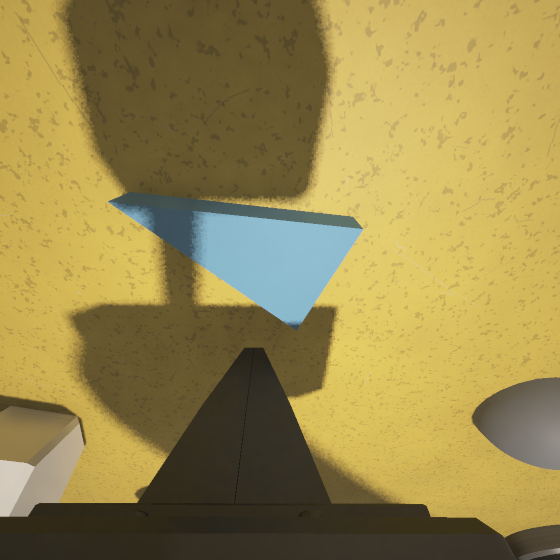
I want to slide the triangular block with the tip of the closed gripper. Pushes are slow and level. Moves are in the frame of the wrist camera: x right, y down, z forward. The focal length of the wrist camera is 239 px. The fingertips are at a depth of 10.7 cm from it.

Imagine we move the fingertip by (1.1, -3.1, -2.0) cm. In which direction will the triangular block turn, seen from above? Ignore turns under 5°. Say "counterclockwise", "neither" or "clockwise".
counterclockwise

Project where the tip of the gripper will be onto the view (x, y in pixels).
(278, 285)

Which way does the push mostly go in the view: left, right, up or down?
up

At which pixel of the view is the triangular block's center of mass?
(263, 253)

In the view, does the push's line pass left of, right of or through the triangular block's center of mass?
Right of it

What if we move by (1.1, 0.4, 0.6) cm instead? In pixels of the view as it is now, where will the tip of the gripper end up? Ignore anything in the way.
(279, 358)

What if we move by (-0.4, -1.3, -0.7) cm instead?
(242, 328)
